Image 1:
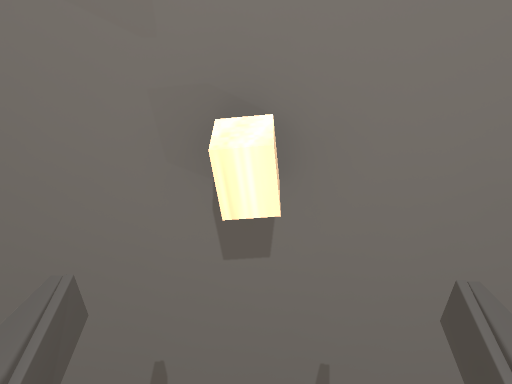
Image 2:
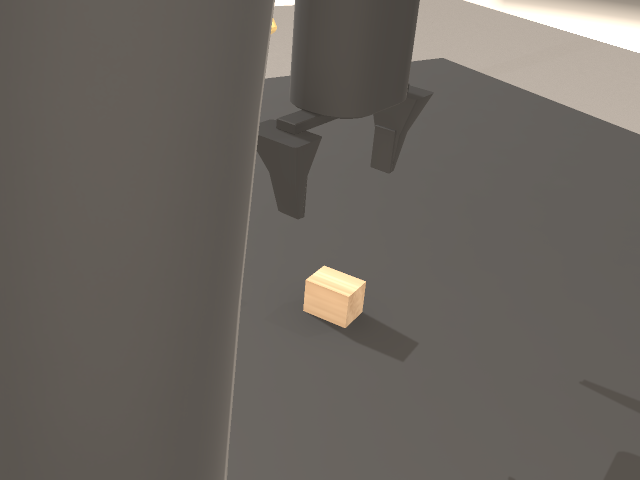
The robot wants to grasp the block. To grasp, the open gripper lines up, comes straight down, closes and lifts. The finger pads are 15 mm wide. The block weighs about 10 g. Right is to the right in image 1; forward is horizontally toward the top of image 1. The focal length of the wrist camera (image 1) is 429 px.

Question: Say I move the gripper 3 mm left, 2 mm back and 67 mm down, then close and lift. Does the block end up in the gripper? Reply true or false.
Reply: true
